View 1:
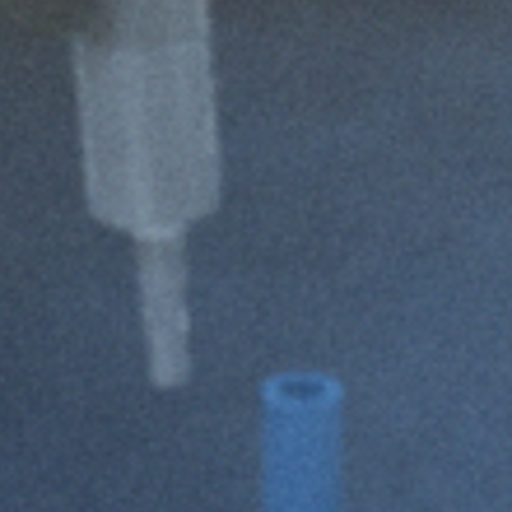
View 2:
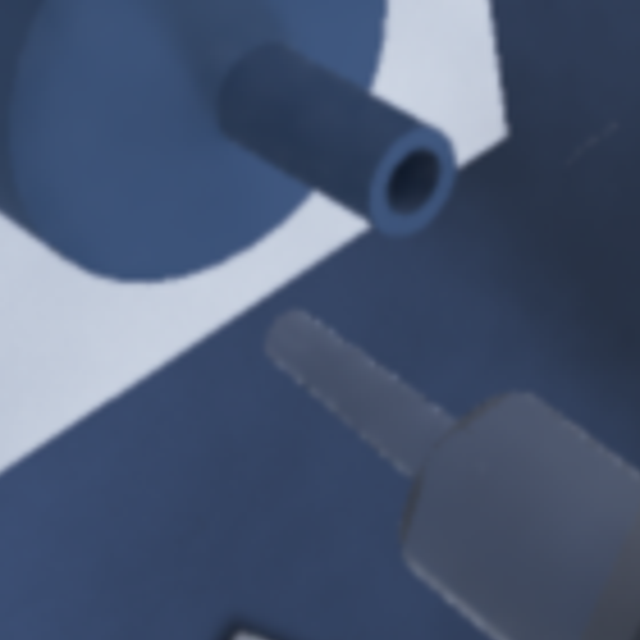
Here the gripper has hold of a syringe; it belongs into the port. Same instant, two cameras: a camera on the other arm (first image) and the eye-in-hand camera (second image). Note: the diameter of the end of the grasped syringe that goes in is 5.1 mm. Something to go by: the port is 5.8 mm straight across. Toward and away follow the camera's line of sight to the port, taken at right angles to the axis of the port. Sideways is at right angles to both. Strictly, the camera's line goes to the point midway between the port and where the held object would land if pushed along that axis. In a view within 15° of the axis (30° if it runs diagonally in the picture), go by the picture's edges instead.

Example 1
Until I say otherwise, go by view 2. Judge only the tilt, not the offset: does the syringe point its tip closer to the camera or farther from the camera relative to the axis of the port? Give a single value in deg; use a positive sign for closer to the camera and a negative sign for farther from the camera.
3.1
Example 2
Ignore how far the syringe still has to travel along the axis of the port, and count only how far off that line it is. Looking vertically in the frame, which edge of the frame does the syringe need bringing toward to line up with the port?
The top edge
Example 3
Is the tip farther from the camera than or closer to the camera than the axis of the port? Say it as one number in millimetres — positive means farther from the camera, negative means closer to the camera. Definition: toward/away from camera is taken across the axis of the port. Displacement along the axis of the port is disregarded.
-3.9
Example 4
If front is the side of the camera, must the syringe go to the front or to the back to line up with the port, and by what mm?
To the back, 3.9 mm.
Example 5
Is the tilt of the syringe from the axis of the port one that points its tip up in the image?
yes
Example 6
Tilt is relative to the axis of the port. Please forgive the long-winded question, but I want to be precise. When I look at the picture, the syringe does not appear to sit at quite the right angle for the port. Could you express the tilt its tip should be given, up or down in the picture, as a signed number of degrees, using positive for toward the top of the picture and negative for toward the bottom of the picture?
-3.5°
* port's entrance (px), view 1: (302, 389)
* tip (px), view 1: (170, 378)
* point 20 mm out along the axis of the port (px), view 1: (302, 223)
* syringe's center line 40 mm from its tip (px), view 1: (141, 46)
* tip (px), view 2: (286, 333)
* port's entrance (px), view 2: (413, 181)
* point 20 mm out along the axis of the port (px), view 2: (591, 283)
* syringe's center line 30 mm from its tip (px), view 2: (557, 547)
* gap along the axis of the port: 0.3 mm
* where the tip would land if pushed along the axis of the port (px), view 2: (283, 331)
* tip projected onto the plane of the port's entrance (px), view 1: (170, 381)
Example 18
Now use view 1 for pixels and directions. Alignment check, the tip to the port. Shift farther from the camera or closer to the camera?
closer
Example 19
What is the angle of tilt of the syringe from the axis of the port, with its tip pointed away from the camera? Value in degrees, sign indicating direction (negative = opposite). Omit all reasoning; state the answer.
3.3
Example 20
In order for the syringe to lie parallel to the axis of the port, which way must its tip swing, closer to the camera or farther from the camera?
closer
